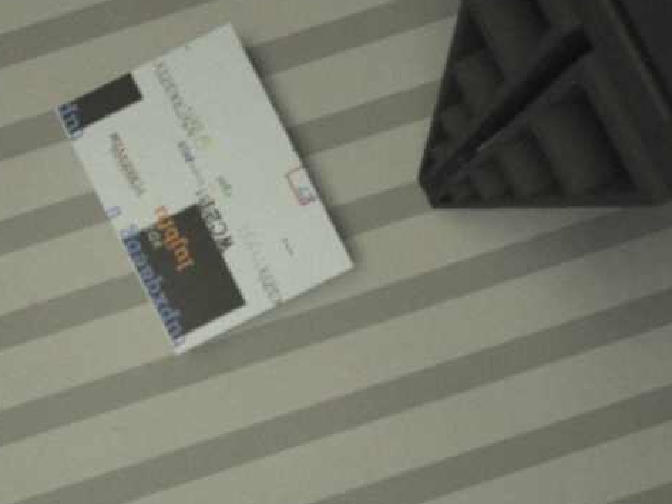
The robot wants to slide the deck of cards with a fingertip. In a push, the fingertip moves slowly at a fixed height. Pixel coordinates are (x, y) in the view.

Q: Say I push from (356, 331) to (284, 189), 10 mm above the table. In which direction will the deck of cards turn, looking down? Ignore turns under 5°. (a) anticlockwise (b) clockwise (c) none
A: a
